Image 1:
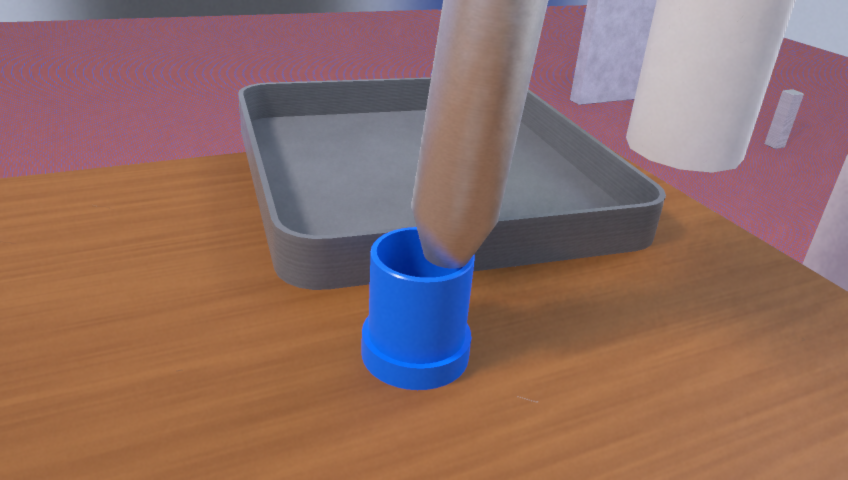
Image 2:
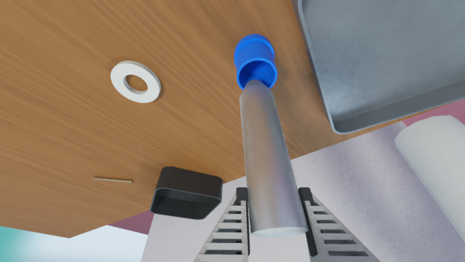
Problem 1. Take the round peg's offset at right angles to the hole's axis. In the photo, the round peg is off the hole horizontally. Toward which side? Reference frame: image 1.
The right side
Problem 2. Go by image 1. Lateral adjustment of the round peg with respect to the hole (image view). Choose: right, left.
Left
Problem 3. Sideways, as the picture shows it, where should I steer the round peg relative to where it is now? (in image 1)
Further left
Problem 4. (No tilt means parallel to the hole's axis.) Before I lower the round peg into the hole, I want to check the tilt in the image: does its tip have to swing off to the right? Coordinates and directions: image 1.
Yes
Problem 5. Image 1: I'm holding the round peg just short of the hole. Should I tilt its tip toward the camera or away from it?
Away from the camera.
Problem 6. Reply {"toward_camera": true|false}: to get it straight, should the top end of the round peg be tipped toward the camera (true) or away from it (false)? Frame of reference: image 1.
{"toward_camera": true}
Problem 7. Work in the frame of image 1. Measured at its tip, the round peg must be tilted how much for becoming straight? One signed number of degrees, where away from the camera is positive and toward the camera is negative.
+2°
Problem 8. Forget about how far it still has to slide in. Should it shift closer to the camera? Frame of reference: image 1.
No
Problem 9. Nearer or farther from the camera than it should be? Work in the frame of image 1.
nearer
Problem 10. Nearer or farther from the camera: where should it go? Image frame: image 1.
farther
